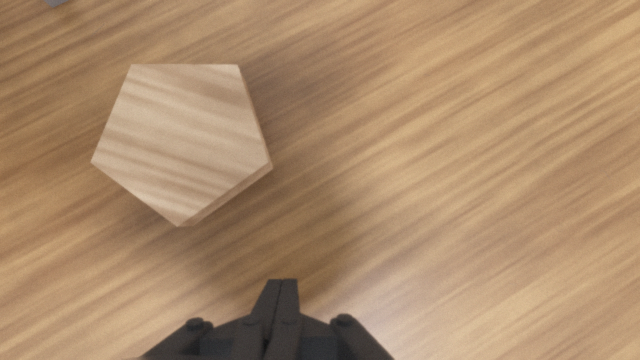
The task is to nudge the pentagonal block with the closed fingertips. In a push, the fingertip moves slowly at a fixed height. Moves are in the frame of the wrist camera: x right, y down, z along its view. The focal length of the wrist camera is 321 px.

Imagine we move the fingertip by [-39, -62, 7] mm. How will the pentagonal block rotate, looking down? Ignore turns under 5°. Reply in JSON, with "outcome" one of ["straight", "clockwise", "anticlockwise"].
{"outcome": "straight"}

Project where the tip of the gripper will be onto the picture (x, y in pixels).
[191, 142]

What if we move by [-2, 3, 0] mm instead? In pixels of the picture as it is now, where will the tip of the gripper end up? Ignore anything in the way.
[278, 307]

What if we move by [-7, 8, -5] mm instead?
[262, 325]

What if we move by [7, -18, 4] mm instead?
[300, 252]
